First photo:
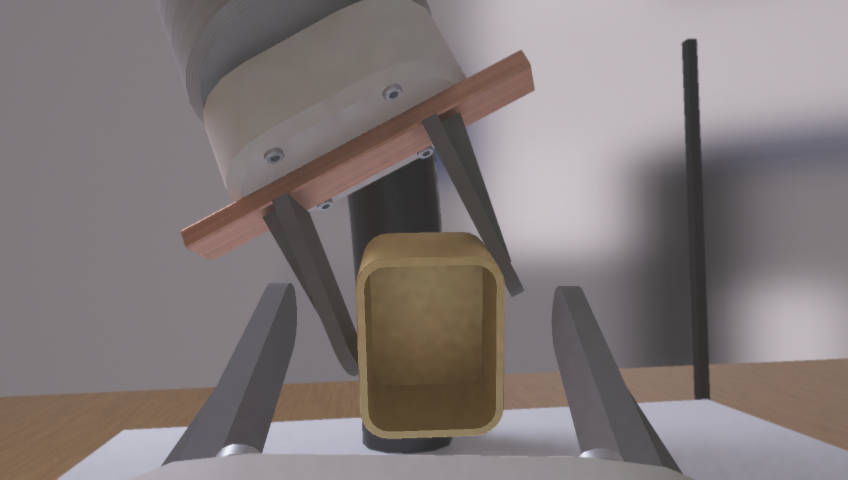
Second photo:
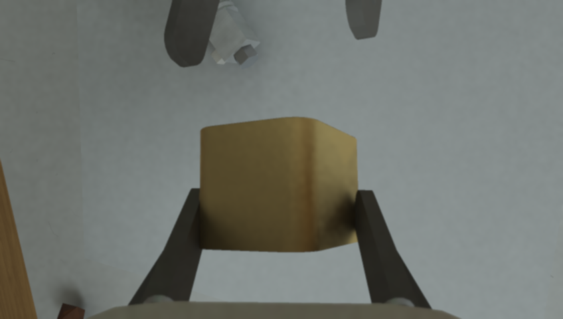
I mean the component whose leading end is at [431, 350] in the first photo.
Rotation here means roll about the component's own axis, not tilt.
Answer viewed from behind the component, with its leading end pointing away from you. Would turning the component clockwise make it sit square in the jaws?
yes

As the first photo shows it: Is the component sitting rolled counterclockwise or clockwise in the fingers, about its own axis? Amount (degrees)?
clockwise, 27°

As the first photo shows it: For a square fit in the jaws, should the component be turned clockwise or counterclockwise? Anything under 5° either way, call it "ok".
counterclockwise
